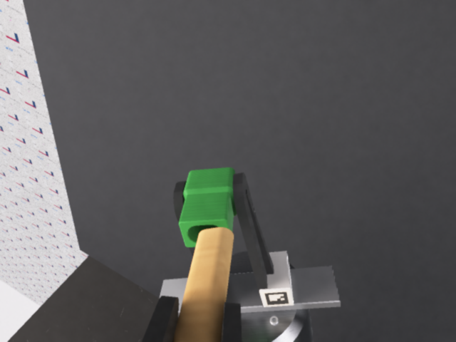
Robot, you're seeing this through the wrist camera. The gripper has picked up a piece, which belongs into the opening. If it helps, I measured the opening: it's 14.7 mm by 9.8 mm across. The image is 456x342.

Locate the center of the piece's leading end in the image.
[216, 235]

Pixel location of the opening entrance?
[205, 234]

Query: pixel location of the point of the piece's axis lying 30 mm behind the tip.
[202, 308]

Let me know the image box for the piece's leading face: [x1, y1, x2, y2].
[198, 226, 233, 244]

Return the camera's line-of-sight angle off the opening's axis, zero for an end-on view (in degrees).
46.2°

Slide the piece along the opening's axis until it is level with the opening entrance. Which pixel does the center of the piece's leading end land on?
[217, 225]

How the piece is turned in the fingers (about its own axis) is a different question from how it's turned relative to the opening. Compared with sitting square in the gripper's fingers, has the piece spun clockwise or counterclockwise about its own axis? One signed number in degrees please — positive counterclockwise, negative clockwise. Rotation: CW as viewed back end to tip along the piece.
22.2

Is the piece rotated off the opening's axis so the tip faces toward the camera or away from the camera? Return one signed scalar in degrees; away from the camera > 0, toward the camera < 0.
-1.0

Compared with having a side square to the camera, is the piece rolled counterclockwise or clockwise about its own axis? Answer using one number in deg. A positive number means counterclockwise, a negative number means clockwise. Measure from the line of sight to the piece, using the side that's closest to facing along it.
26.3

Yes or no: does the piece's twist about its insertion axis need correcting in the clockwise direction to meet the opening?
Yes

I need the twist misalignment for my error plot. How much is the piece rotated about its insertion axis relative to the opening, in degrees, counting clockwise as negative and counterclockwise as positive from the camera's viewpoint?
9.8°

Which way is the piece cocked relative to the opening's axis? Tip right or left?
Right

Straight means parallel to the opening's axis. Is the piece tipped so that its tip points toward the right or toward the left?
Its tip points toward the right.

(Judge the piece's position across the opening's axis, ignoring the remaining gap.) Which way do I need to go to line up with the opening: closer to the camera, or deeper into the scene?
Deeper into the scene.

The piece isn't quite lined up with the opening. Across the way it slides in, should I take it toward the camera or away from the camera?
away
